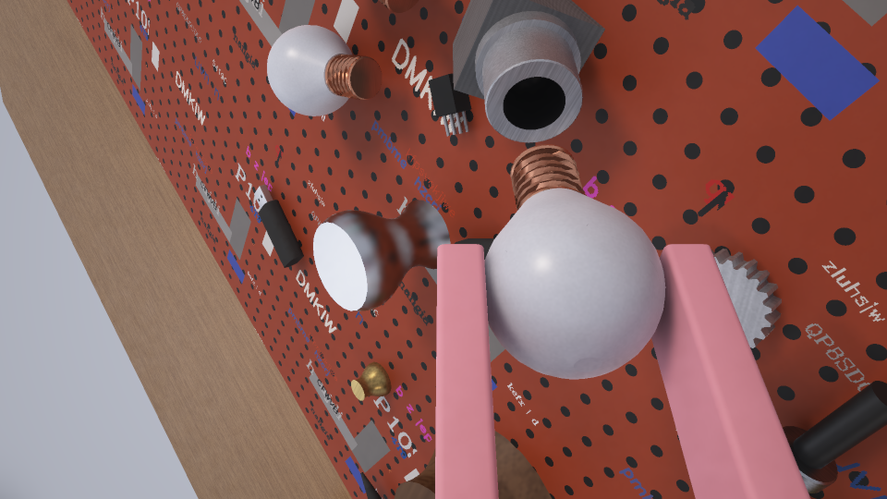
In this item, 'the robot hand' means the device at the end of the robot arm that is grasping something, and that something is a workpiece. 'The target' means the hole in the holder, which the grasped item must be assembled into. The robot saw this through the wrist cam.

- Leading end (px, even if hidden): (542, 168)
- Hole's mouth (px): (534, 104)
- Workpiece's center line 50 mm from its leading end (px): (579, 330)
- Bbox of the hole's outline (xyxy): [502, 76, 565, 129]
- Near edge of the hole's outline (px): (529, 77)
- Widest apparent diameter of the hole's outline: 64 px
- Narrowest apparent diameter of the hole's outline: 52 px
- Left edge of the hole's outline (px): (503, 111)
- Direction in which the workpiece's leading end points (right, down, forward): [-0.04, -0.74, 0.67]
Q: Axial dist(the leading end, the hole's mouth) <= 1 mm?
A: No
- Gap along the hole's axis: 23.3 mm
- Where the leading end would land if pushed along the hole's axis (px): (533, 115)
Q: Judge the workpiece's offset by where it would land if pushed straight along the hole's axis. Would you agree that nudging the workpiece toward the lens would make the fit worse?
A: No
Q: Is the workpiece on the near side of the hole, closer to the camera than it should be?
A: No
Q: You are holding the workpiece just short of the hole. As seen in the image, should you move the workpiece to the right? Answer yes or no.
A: Yes
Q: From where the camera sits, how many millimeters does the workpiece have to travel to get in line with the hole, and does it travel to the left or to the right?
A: 0.7 mm, to the right
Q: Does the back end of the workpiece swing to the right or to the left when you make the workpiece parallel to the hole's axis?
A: Left
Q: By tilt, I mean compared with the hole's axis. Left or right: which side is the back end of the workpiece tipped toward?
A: Right
